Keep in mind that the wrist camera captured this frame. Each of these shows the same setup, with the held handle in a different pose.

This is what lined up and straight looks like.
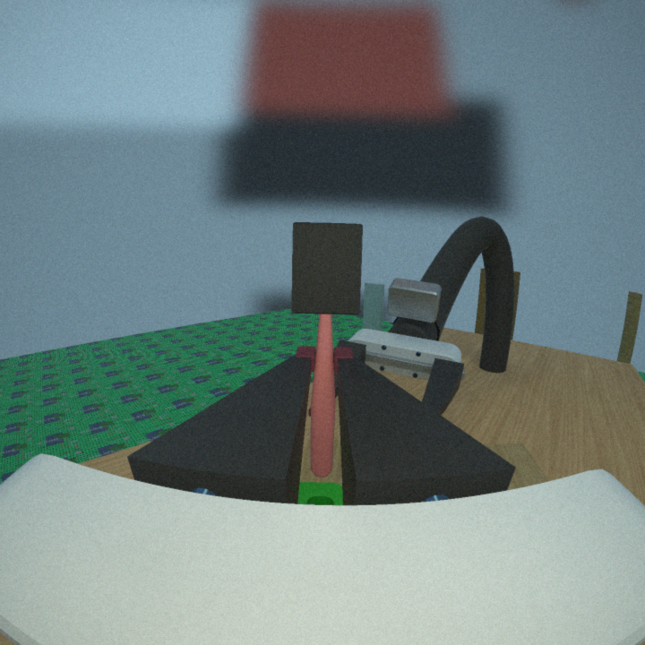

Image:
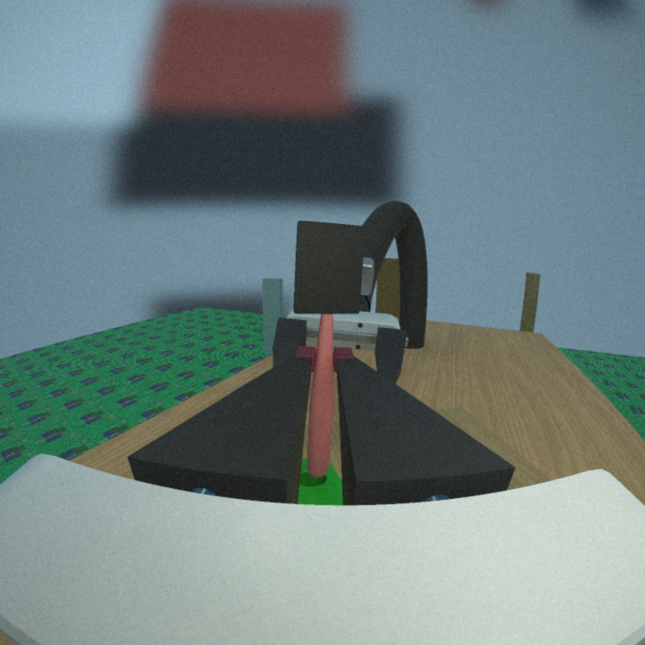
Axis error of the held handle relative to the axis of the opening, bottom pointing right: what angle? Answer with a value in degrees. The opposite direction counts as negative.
-2

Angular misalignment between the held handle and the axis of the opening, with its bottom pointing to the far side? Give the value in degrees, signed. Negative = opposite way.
-1

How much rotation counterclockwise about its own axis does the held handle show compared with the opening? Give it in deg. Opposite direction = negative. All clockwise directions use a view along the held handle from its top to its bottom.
-3

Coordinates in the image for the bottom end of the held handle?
(317, 474)

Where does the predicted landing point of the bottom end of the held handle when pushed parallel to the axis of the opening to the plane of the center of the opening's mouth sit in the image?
(317, 476)

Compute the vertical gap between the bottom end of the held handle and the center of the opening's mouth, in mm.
0.8

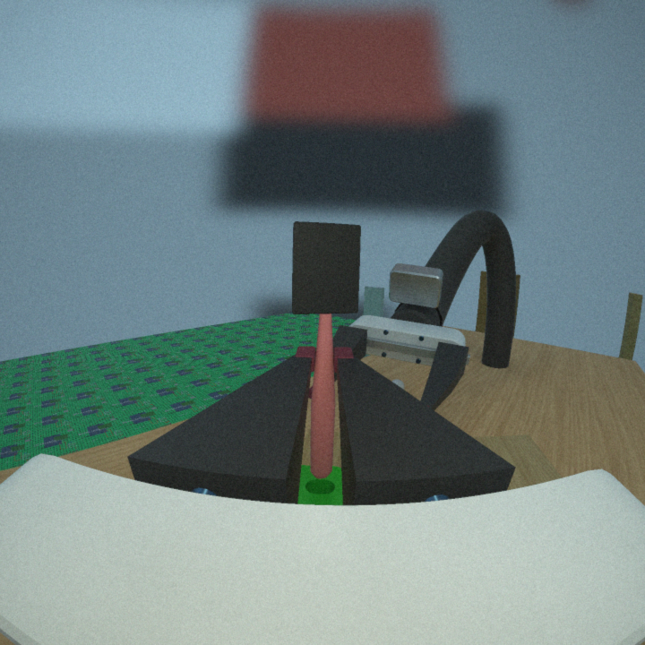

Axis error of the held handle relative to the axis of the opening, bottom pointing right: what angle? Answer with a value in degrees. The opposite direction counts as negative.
0

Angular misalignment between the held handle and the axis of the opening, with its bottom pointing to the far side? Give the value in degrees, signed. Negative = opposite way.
0

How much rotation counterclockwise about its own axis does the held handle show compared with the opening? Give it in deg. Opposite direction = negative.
+16

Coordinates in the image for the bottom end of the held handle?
(321, 475)

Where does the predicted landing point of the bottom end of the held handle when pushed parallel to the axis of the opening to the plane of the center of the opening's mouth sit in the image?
(320, 481)

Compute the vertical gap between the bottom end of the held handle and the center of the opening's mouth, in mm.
4.0

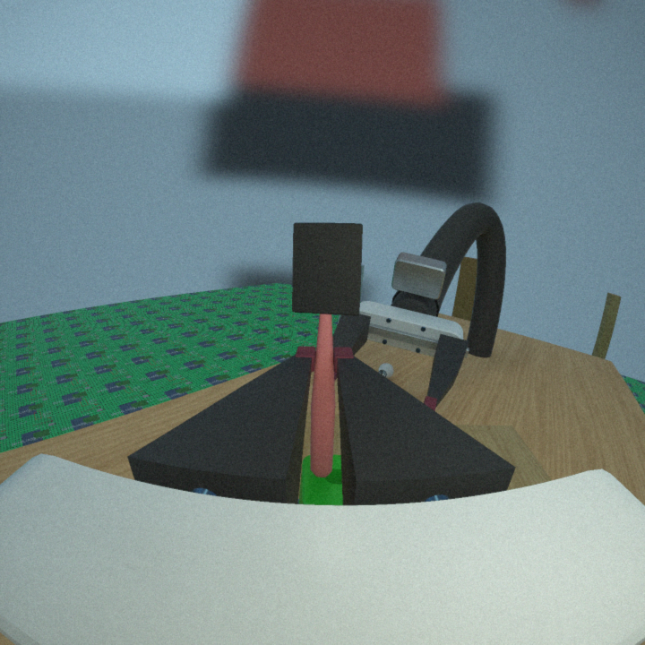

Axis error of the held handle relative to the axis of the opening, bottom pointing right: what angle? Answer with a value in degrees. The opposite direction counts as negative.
+5

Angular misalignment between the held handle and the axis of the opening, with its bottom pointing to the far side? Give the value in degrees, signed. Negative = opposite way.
-3

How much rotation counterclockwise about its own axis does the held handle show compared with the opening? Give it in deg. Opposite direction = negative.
-12

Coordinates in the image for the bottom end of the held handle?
(321, 474)

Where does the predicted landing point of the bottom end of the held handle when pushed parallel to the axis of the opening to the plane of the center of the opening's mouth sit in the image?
(320, 476)

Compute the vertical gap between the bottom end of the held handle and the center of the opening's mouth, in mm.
1.8

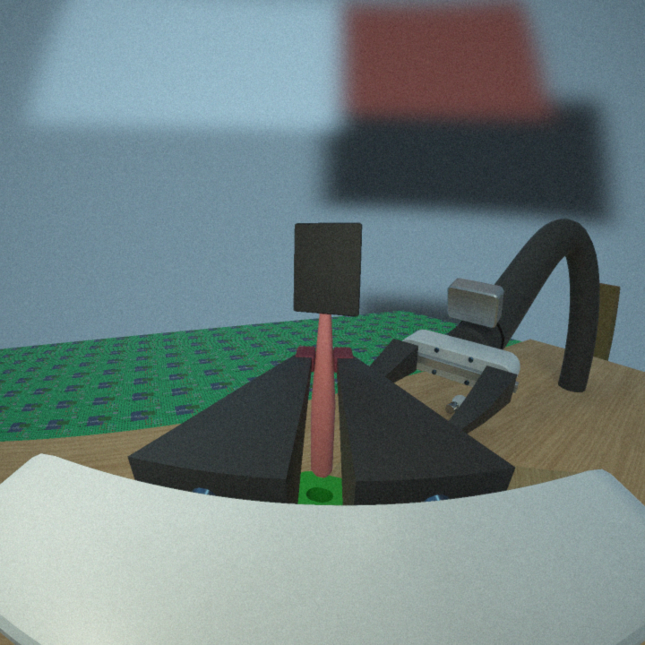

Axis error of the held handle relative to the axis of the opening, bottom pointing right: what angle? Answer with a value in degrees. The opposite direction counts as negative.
0

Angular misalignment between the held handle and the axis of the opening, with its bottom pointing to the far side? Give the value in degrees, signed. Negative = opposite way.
0

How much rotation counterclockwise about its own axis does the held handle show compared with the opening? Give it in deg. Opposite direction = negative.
0

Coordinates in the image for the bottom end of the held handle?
(321, 474)

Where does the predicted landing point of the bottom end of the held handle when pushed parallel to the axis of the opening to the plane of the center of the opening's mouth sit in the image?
(320, 496)

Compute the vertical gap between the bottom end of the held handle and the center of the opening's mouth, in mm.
17.2

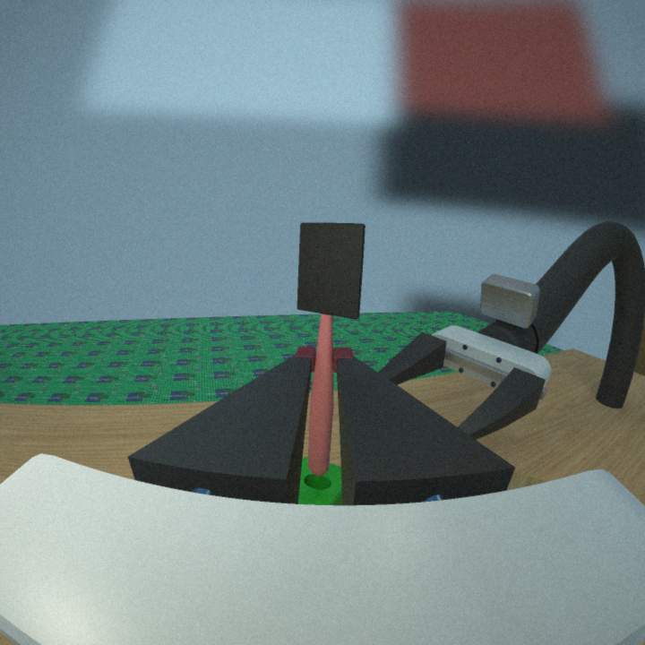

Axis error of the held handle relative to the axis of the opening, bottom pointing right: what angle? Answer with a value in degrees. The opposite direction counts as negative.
0

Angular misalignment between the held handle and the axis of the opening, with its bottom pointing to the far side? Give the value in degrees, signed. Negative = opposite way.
0

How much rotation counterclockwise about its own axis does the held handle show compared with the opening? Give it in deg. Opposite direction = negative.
0

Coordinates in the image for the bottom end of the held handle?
(318, 472)

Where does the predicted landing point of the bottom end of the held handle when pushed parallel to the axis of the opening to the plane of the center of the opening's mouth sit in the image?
(317, 482)

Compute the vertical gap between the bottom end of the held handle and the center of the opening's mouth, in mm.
7.6

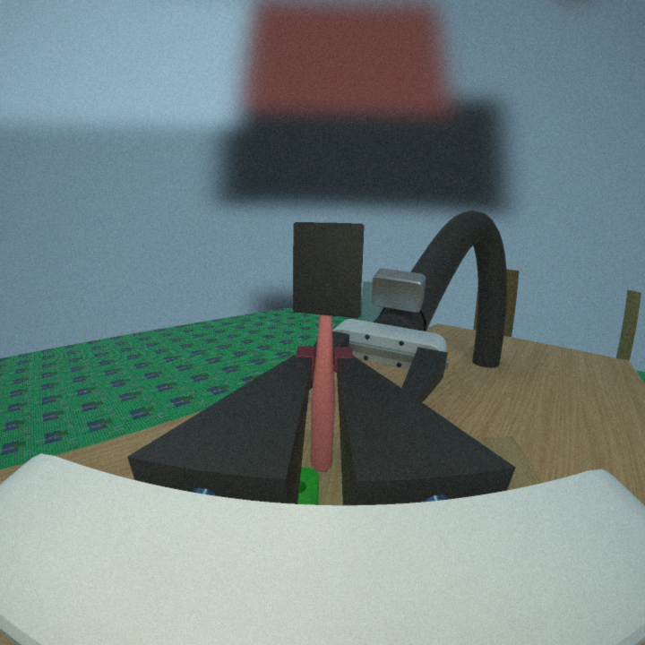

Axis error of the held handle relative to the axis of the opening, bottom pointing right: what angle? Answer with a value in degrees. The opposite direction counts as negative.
0

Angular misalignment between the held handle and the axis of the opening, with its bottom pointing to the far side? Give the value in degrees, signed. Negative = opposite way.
+4

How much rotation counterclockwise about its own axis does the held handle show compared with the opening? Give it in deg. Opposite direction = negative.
-15

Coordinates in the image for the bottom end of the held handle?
(321, 469)

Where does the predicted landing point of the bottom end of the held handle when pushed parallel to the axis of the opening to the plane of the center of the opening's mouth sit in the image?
(320, 487)

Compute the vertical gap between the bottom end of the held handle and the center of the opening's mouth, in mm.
14.0

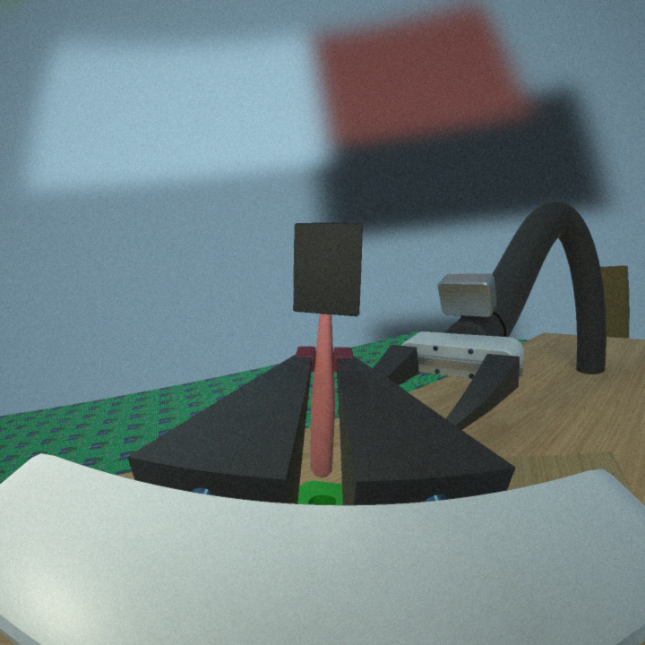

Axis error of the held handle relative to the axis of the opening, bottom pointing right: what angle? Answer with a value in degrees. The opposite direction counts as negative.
-8

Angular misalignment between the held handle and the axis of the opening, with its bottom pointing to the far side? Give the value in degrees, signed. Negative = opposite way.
+7

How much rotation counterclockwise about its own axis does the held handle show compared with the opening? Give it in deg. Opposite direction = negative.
+4

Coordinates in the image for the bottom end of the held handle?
(321, 474)

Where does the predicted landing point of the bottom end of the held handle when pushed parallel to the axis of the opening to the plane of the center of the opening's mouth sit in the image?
(324, 497)

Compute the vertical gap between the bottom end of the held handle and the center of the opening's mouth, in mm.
16.2
